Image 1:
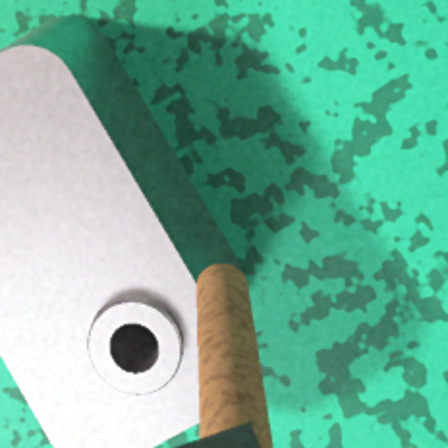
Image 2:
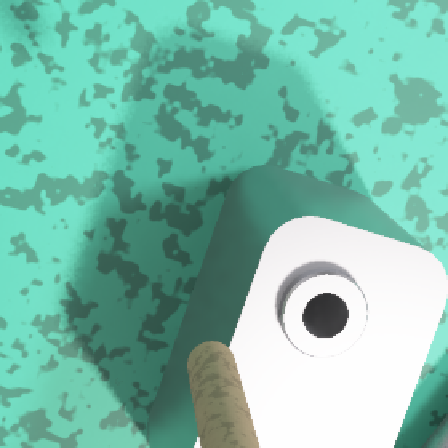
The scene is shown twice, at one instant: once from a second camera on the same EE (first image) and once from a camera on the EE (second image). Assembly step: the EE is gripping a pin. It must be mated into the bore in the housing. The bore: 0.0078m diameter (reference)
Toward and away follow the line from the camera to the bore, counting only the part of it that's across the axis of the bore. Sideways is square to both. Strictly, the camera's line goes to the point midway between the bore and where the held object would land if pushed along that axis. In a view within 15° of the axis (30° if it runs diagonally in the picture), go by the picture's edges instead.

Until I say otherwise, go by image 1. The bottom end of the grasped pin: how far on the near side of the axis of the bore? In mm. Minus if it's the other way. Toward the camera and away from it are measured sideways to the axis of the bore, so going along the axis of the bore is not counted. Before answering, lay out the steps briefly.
Image 1: tip at [222, 289], bore at [134, 348]
Image 2: tip at [211, 364], bore at [325, 315]
Let g be the gap along the axis, d the offset away from image 1's camera, and s the offset to the right in image 1
s ≈ 10.2 mm
In image 1 it looks -10.6 mm out along the axis: 0.43 g + 0.9 d - 0.06 s = -10.6
In image 2 it looks -17.5 mm across the axis (right is positive): 0.99 d + 0.13 s = -17.5
Solving: g = 16.6 mm, d = -19.0 mm
Answer: +19.0

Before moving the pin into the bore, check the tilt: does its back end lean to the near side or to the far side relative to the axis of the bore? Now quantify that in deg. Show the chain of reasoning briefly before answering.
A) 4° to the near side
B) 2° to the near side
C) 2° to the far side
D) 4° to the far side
If it were straight, the pin would be seen about 22° from end-on
It's seen about 20° from end-on
Its back end leans 22 - 20 = 2° to the near side, so its tip points to the far side
Answer: B

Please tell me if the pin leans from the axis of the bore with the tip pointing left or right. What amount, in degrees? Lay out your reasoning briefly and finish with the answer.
Tip at [222, 289]
30 mm back along its center line: [231, 392]
If it were straight, that would be at [207, 398]
The difference has a component of 22.7 px right
At about 9.6 px/mm, that's 22.7 / 9.6 = 2.4 mm
Its back end leans asin(2.4 / 30) = 5° that way, so its tip points left
Answer: Left, 5°

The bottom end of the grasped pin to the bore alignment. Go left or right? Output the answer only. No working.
Left
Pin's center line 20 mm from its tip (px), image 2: [225, 428]
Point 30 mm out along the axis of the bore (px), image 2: [387, 404]
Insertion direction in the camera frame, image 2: [-0.12, -0.11, 0.99]
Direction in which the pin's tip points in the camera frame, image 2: [-0.04, -0.06, 1.00]
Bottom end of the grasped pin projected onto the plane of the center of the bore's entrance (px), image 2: [194, 318]
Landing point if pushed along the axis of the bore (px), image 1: [228, 246]

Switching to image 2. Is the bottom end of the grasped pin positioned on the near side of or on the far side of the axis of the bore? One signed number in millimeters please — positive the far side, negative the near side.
-10.4

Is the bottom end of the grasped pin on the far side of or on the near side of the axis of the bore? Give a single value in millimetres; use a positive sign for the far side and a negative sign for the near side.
-10.4
